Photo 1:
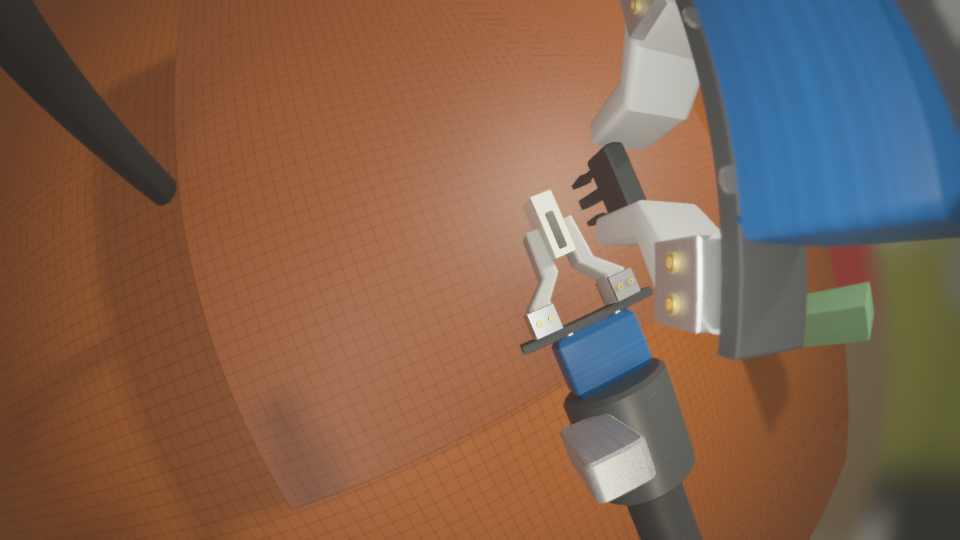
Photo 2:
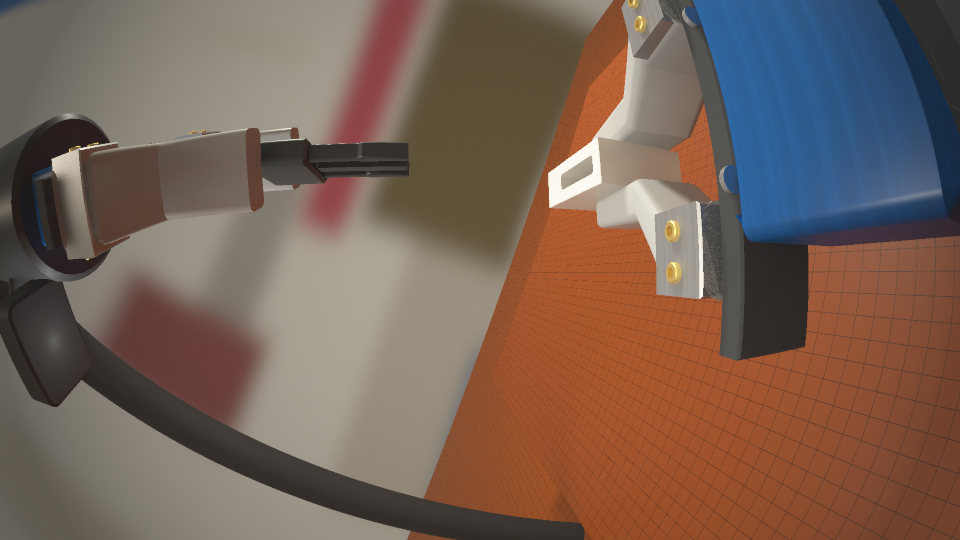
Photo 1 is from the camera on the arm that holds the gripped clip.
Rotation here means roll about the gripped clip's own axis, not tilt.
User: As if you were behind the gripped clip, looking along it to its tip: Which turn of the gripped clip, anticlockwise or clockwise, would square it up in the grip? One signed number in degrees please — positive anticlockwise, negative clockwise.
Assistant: -21
